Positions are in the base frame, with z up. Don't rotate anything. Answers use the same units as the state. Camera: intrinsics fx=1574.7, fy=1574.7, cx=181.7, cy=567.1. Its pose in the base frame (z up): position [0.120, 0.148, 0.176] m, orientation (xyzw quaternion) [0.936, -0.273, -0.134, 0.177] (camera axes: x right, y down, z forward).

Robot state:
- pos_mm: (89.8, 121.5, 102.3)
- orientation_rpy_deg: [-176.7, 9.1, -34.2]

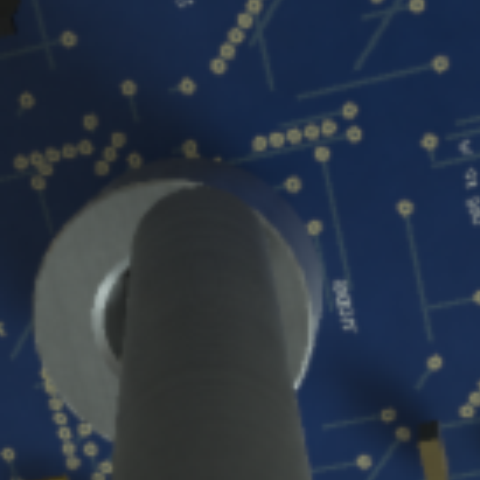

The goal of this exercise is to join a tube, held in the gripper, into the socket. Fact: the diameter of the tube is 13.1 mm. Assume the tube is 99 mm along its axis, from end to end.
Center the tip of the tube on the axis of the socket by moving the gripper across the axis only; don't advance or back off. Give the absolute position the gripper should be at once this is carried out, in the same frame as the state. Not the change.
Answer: (81.2, 116.3, 102.3)
